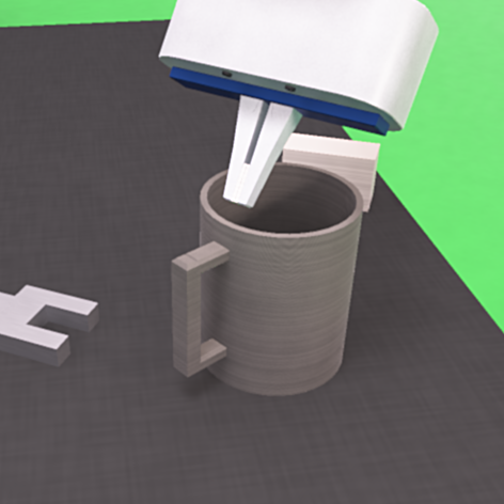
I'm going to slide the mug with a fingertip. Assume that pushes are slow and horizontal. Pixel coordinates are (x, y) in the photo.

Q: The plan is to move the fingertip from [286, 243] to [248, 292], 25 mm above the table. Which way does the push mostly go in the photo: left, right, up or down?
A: down

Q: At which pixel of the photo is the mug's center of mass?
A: [267, 292]

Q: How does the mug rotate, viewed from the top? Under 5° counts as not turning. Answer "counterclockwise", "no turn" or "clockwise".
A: counterclockwise
